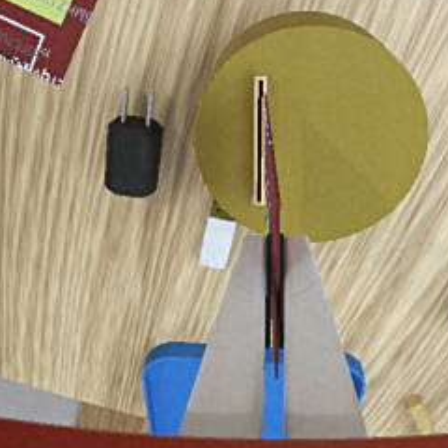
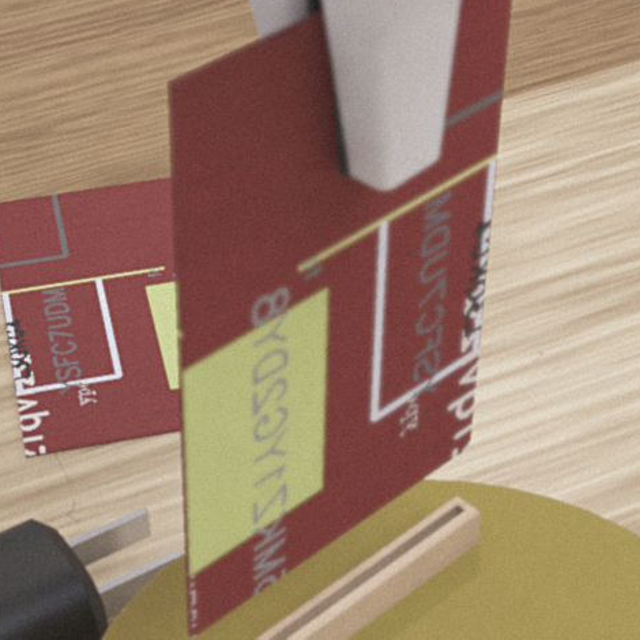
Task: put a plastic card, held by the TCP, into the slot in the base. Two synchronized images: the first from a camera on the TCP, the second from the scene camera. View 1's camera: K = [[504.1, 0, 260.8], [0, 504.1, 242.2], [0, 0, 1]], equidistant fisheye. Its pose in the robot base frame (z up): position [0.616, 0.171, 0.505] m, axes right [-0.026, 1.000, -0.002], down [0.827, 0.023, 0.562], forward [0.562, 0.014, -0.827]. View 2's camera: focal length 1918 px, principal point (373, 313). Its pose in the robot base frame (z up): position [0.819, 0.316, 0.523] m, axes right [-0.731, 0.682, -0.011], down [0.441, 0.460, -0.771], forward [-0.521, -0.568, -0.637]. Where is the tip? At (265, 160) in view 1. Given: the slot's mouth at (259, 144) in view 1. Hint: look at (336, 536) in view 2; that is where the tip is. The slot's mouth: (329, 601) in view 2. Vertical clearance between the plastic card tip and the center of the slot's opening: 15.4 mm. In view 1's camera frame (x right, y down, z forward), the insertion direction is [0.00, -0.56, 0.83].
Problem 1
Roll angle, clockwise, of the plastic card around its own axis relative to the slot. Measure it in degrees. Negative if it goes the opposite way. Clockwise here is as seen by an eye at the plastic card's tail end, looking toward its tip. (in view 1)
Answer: -1

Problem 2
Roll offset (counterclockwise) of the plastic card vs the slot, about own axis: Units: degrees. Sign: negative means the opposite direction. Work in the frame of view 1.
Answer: 1

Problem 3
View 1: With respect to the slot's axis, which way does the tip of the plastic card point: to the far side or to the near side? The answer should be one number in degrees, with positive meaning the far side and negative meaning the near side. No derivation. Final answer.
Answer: 2

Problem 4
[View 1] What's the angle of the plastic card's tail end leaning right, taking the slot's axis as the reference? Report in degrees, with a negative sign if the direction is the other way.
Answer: 2

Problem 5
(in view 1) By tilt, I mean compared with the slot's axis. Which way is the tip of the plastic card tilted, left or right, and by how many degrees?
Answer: Left, 2 degrees

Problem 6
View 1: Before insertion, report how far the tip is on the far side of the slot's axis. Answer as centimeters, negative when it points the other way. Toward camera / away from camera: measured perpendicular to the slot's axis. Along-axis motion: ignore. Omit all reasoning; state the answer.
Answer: 0.02
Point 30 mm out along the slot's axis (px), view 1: (259, 177)
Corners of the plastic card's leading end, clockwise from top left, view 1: (263, 96), (266, 96), (267, 218), (264, 218)
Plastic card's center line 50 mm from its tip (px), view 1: (271, 225)
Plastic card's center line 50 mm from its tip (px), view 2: (346, 251)
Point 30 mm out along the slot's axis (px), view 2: (323, 452)
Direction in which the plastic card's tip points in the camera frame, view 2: [-0.04, 0.77, 0.63]
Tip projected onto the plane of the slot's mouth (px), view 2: (339, 610)
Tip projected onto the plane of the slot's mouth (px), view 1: (265, 144)
